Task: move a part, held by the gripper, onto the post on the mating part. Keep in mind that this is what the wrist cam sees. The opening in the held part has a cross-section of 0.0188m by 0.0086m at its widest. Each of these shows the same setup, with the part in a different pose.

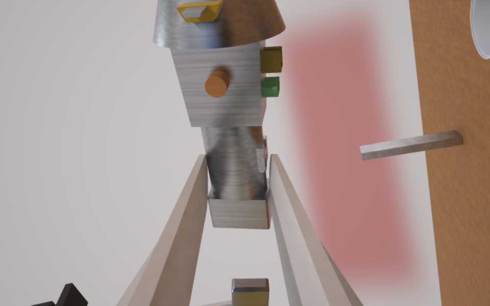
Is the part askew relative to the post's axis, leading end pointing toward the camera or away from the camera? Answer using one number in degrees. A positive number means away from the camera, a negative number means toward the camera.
0
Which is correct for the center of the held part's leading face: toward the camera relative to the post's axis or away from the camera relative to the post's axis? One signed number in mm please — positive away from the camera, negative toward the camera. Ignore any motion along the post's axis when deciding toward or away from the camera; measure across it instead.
4.3
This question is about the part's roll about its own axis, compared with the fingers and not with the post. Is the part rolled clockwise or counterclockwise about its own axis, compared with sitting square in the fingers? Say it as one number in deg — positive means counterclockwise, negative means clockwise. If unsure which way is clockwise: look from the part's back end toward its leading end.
-10
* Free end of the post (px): [250, 282]

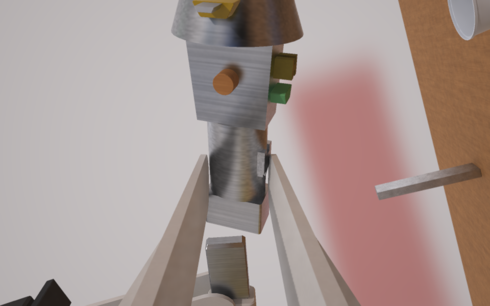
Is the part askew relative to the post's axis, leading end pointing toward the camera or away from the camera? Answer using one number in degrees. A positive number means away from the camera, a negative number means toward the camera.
8
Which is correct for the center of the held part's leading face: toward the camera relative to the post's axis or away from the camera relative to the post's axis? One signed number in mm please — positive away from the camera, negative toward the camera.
-0.8
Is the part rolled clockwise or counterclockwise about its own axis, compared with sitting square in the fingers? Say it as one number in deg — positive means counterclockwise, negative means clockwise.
-19
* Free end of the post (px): [225, 240]

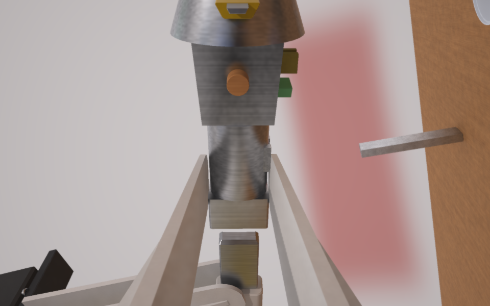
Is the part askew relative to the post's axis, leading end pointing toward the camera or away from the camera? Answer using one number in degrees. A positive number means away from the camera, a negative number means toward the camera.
0
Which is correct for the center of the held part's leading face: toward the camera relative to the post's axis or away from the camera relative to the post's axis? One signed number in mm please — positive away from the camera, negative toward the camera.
0.0
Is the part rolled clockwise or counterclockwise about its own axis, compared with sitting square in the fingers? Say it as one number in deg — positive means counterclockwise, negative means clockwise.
0
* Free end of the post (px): [238, 235]
